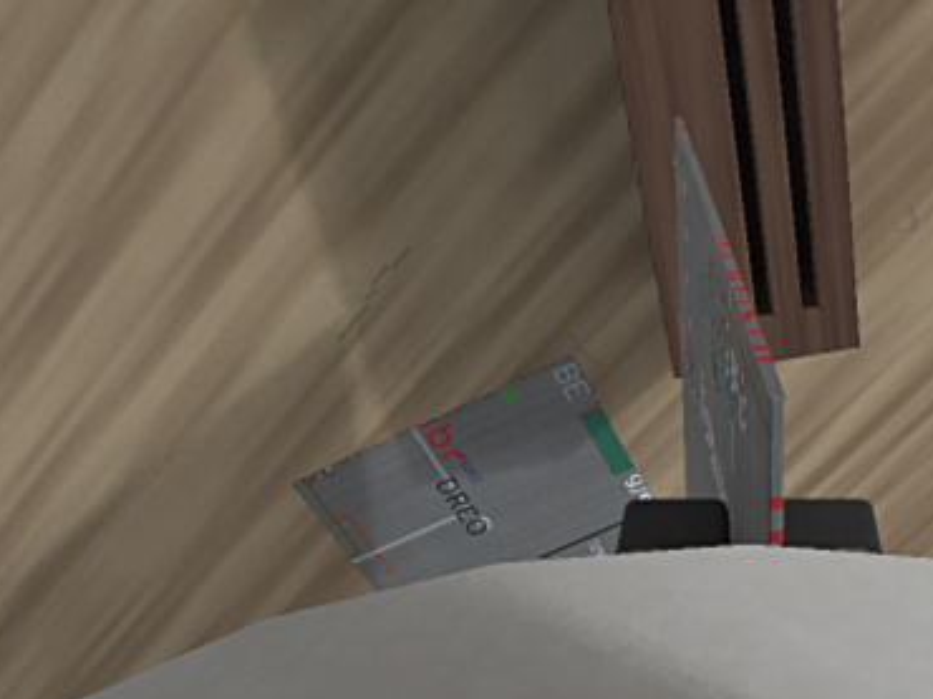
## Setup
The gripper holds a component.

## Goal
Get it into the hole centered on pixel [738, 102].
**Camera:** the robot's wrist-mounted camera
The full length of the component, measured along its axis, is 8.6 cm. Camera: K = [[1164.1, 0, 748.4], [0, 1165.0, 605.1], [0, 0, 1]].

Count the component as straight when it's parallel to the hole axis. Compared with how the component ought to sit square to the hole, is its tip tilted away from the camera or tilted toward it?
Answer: Away from the camera

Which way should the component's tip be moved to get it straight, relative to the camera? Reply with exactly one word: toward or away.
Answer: toward

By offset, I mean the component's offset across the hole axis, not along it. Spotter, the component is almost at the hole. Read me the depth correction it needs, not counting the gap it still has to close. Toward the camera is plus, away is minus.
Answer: +23.6 mm

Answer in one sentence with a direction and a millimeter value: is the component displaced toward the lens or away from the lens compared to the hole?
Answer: It is displaced 23.6 mm away from the lens.

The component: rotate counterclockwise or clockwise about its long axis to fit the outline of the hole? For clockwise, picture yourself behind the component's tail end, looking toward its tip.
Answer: Counterclockwise

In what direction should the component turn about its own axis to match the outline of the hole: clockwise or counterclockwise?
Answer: Counterclockwise

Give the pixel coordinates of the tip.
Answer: (684, 340)

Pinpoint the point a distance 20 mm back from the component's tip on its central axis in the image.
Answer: (696, 399)

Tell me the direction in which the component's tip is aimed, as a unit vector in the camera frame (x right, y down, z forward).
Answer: [-0.12, -0.53, 0.84]

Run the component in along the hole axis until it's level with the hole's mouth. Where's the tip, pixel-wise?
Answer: (679, 320)
